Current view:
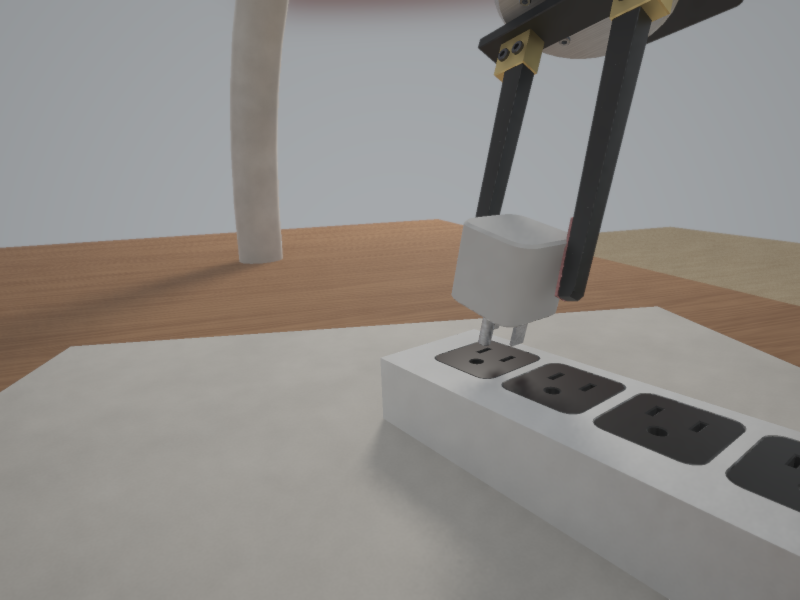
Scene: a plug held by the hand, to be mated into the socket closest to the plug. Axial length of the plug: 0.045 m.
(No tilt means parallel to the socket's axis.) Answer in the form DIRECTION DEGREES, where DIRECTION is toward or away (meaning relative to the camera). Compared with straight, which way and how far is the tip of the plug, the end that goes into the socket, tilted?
away 8.9
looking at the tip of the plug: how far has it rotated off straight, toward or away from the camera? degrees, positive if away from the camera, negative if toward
+8.9°
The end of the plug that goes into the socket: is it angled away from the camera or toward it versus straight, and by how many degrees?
Away from the camera, 8.9°
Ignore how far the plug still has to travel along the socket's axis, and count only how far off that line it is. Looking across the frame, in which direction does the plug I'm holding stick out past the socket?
To the right.
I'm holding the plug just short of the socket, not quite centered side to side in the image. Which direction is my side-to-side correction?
Leftward.
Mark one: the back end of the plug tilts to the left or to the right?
right
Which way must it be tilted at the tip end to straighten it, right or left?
right
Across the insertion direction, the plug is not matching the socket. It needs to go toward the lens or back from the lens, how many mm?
Back from the lens, 6.5 mm.
